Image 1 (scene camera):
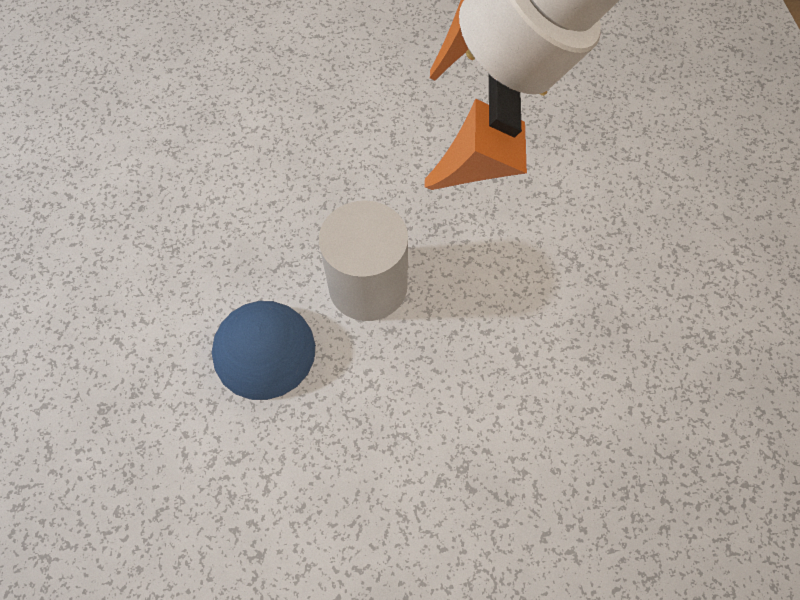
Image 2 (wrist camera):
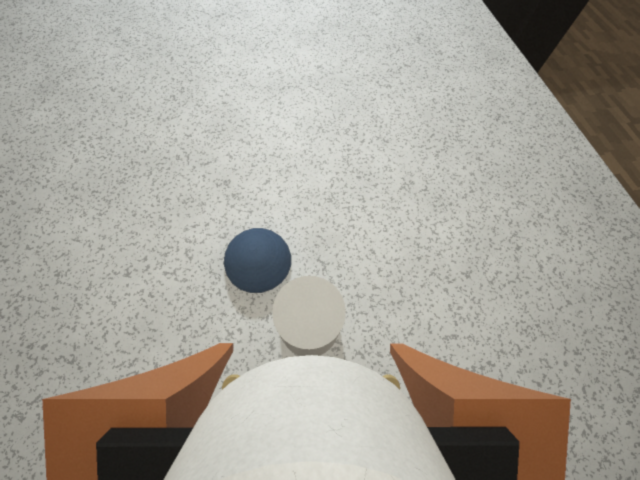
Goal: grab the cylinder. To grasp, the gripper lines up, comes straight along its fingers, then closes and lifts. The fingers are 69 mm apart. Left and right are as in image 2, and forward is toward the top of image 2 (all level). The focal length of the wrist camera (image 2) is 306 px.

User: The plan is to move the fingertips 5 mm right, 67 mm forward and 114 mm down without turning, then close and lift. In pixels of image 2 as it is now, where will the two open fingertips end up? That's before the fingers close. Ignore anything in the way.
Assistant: (278, 282) and (357, 282)

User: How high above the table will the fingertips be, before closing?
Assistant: 62 mm

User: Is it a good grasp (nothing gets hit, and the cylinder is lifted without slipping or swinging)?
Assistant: No.
